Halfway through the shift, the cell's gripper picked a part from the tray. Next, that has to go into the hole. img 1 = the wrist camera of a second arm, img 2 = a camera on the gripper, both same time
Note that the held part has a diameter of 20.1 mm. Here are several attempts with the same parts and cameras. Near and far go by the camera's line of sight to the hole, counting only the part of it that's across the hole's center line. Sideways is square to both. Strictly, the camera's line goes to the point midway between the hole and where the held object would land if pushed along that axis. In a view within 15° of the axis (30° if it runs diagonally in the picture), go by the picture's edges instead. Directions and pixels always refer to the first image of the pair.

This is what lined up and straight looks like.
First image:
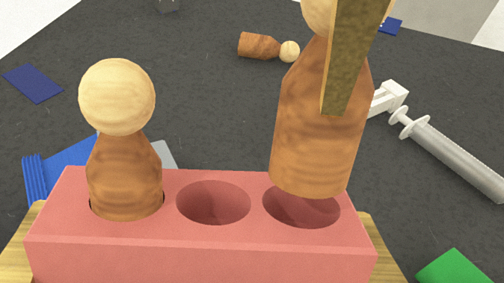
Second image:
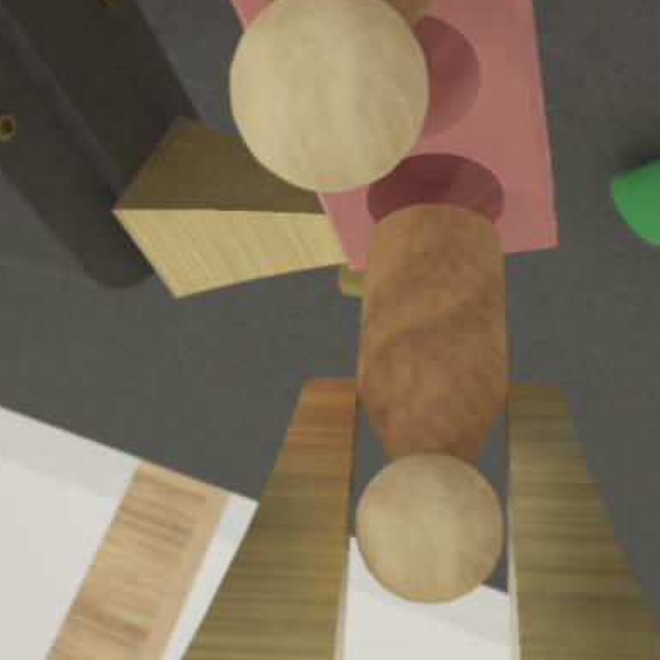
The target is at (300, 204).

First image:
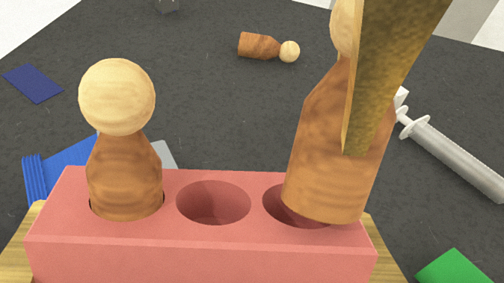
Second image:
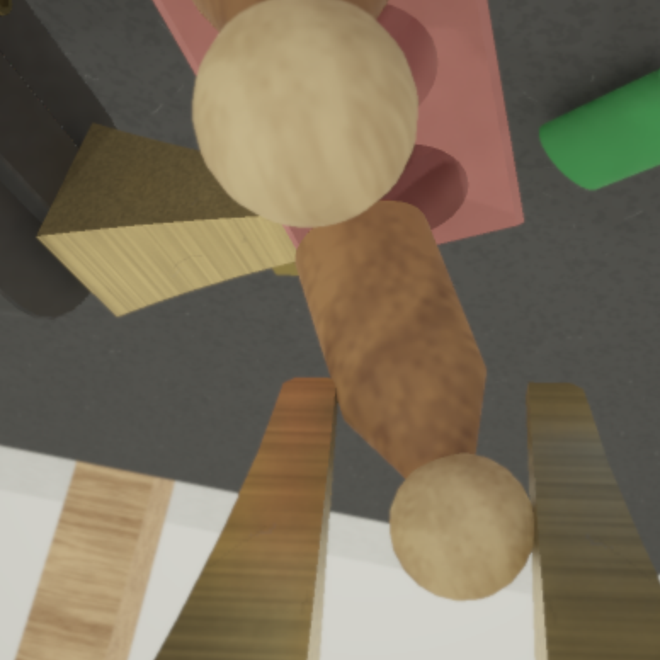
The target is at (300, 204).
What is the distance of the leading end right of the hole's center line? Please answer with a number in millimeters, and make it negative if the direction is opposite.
+4.7
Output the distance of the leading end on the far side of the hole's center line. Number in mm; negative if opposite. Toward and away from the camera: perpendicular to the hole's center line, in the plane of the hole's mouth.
-5.1
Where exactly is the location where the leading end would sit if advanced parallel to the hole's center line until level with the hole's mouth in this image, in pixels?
(315, 219)

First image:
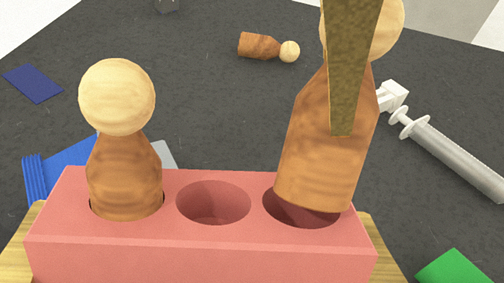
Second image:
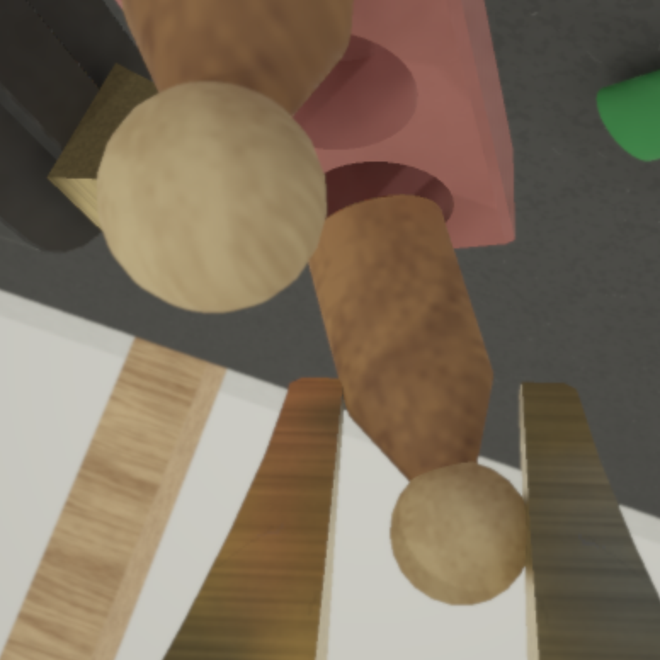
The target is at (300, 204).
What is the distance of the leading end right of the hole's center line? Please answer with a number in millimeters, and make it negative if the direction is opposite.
+1.9
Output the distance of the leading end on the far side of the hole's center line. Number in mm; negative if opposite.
-0.6
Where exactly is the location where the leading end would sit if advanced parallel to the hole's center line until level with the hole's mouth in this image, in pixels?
(307, 206)

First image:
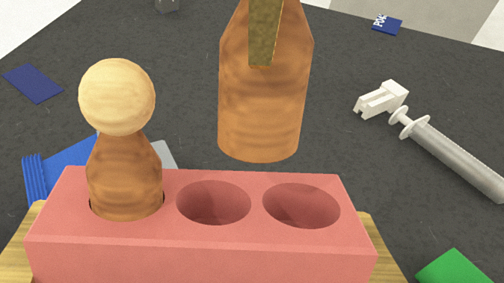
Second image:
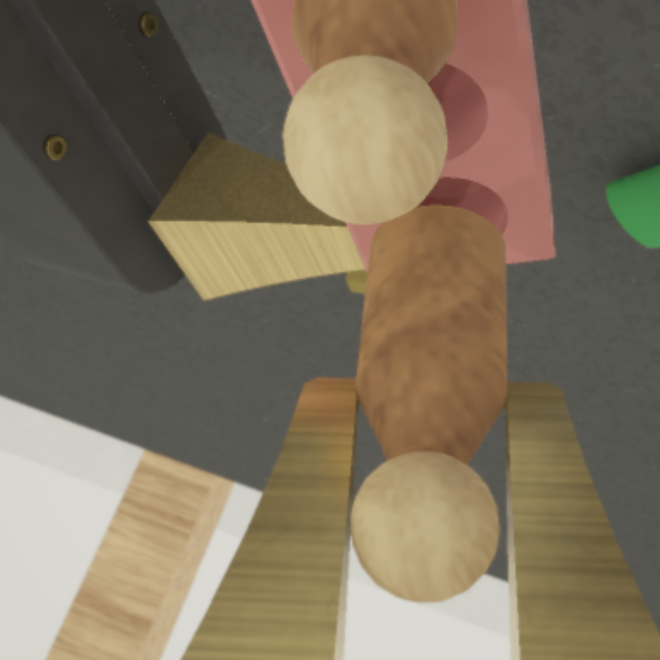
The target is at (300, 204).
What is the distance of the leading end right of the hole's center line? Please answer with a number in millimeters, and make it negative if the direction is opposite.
-13.8
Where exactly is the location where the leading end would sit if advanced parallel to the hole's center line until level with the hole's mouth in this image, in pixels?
(249, 199)

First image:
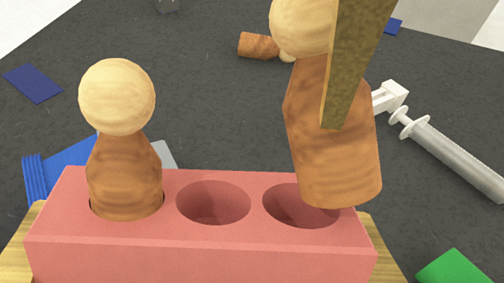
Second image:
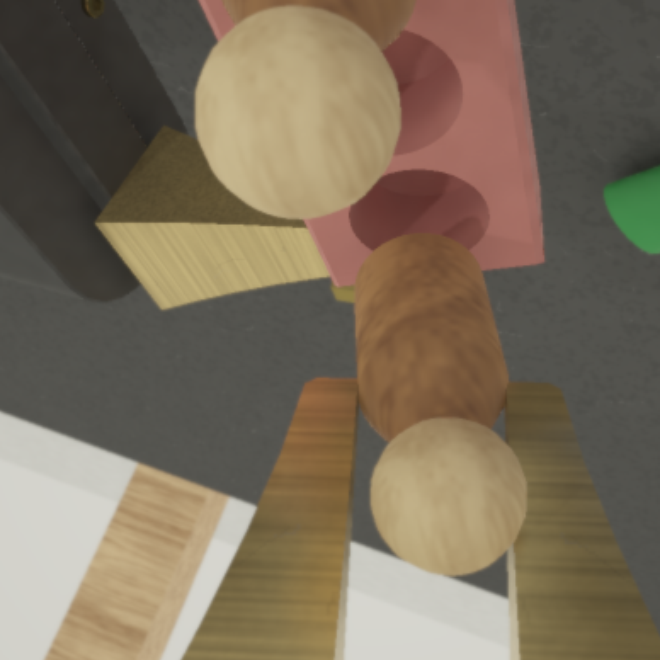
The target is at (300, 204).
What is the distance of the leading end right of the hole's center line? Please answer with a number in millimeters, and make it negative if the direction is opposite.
+8.8
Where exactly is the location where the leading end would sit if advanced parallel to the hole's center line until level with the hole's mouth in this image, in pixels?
(334, 209)

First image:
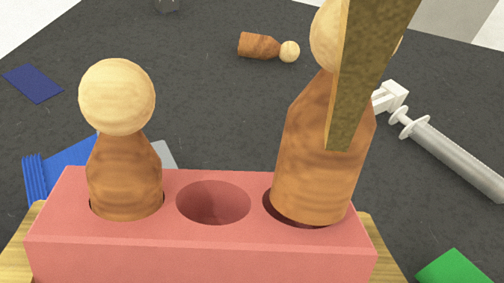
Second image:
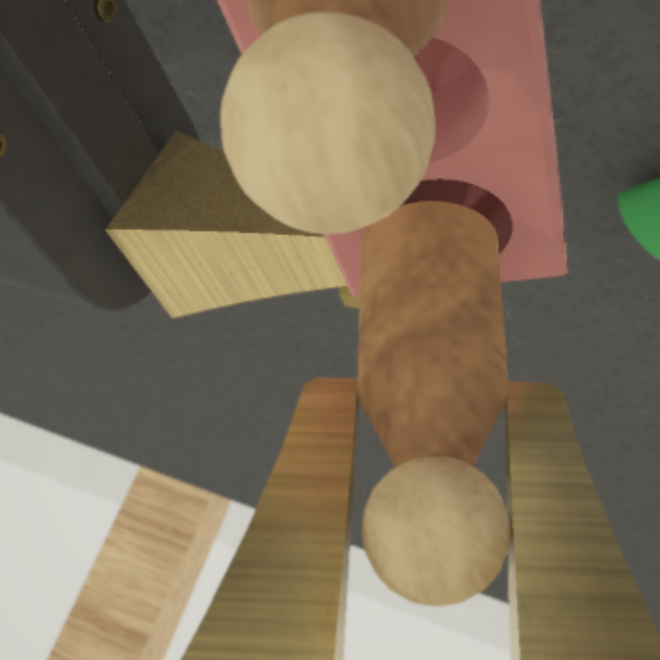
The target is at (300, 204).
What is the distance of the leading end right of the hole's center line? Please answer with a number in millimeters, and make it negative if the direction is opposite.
+1.4
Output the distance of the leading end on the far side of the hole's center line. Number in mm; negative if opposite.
-1.4
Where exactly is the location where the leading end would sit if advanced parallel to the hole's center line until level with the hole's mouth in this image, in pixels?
(305, 208)
